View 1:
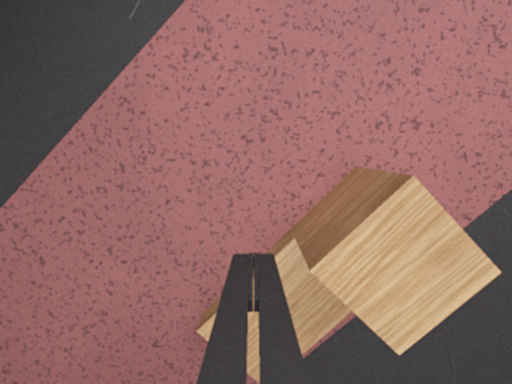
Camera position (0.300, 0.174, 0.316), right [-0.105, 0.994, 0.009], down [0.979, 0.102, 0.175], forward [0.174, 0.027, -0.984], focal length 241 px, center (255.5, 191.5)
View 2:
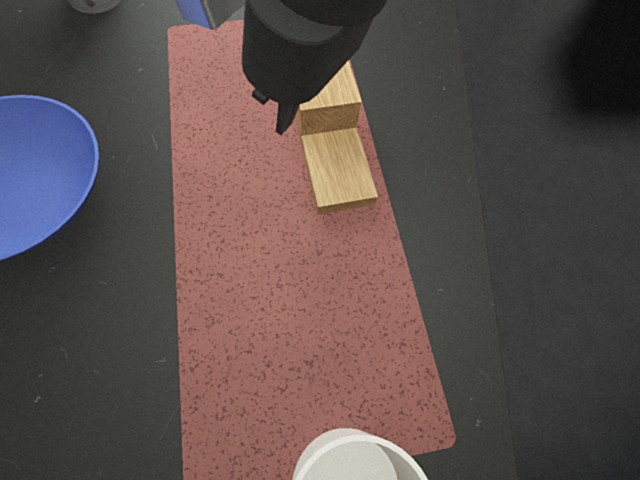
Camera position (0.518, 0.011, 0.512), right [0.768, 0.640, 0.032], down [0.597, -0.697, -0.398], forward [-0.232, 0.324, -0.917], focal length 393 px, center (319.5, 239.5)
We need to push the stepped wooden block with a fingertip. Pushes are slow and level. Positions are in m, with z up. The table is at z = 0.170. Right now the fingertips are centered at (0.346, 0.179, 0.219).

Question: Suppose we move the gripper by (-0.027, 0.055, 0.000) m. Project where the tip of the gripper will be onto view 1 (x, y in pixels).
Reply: (391, 211)

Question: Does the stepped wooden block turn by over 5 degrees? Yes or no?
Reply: Yes

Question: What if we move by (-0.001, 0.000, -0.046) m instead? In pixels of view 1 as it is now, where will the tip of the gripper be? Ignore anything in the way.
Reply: (253, 222)
